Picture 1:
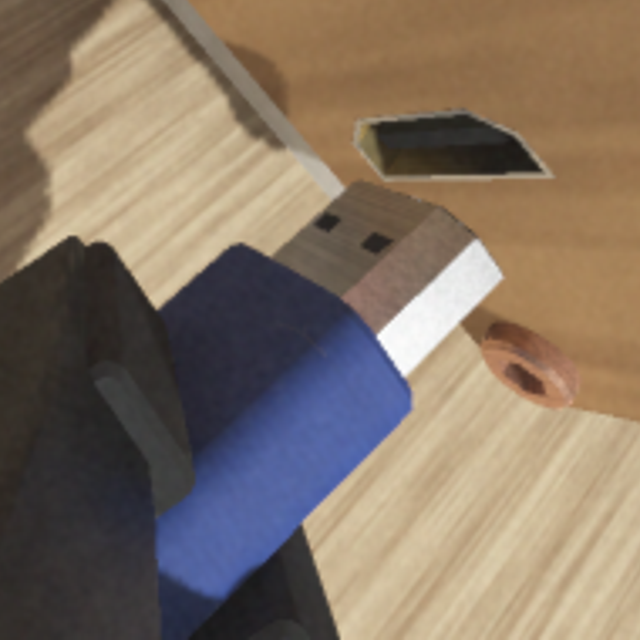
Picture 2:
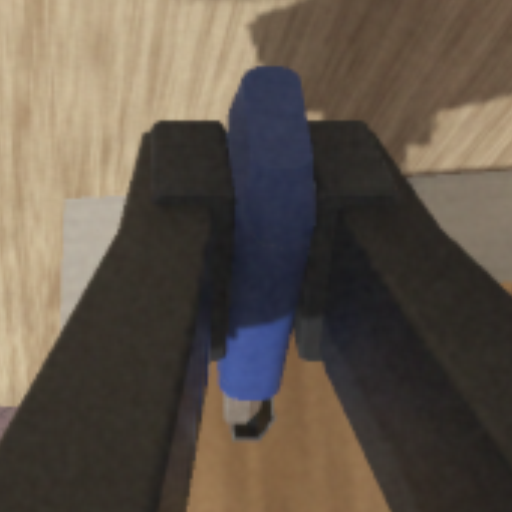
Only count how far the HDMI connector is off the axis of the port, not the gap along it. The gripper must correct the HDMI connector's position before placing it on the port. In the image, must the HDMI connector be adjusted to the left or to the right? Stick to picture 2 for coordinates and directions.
To the right
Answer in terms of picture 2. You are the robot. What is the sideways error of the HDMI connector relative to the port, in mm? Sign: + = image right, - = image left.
-1.4 mm
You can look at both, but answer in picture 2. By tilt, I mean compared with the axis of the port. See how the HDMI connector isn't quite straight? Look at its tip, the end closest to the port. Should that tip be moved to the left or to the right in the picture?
Right
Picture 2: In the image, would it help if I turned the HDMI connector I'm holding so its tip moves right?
Yes
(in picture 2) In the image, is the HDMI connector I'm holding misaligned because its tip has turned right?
No
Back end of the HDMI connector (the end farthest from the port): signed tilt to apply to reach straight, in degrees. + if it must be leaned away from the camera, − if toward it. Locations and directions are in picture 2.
-15°
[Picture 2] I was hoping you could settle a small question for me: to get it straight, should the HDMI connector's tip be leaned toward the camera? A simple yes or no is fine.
No
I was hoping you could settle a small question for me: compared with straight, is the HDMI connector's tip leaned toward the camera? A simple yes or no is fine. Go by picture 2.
Yes
